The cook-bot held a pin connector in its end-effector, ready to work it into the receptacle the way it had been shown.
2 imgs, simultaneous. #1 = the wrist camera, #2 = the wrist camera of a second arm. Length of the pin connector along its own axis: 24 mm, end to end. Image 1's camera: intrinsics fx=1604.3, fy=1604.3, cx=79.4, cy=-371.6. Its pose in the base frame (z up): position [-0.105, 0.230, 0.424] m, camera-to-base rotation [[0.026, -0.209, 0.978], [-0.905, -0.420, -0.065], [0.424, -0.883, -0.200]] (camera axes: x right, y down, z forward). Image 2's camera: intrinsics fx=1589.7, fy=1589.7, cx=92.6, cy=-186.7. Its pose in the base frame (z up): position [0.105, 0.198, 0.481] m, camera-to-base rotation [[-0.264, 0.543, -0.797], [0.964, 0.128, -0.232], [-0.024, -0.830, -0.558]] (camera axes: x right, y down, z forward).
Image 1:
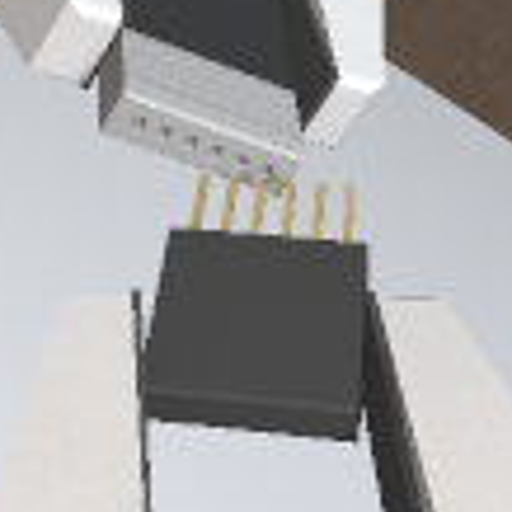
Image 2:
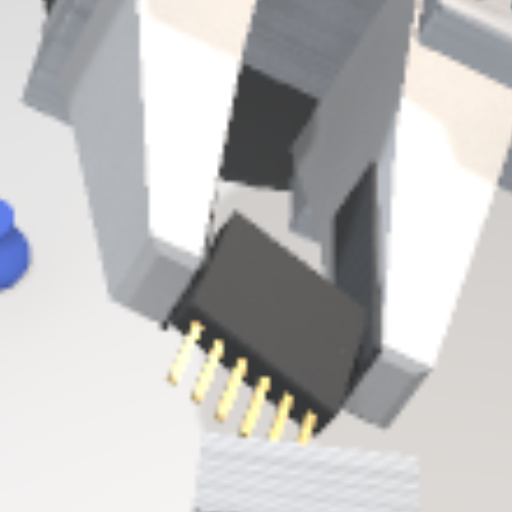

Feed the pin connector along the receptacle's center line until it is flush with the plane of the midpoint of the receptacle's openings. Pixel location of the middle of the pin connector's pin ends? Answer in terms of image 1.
(274, 164)

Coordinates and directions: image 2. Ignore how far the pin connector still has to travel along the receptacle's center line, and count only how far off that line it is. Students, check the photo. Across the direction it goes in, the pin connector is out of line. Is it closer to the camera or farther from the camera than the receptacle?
Closer

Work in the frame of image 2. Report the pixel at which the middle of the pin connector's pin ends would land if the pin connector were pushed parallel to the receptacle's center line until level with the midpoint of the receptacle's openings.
(229, 446)

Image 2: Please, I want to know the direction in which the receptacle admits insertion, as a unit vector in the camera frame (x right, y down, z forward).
[-0.15, 0.39, -0.91]

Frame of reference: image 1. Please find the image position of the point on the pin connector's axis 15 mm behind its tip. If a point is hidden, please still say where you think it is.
(259, 317)

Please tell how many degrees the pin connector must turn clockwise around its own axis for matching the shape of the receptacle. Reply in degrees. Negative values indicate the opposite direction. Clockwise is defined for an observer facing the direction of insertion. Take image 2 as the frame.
31

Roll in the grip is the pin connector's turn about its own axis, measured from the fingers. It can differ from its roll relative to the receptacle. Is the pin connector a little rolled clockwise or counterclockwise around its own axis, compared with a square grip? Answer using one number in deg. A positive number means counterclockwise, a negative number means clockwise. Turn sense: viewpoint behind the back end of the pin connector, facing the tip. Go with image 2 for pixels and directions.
6

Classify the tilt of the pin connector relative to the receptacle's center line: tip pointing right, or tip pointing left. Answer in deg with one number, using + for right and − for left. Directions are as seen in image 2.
-11

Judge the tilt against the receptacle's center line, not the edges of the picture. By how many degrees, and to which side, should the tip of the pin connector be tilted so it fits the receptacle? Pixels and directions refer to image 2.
11° to the right

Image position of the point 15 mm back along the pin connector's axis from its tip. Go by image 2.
(271, 324)

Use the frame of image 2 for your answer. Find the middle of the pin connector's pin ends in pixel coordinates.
(231, 427)

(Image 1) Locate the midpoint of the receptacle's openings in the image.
(203, 147)

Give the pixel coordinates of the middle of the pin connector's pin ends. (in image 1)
(277, 182)

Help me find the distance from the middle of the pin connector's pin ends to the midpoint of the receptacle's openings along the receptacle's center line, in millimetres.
2.2

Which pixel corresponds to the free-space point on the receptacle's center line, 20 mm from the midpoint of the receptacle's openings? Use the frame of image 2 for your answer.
(311, 305)

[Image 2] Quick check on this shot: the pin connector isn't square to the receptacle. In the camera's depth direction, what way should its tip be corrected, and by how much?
Away from the camera, 5°

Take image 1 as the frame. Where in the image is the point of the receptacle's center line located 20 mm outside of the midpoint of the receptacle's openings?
(222, 334)

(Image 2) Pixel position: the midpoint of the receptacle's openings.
(306, 464)

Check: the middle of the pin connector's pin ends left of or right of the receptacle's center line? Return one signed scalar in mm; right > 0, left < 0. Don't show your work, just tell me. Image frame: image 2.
-6.5

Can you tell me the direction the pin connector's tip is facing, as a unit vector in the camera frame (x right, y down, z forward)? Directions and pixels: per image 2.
[-0.33, 0.30, -0.90]

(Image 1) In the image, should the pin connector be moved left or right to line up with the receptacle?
Left
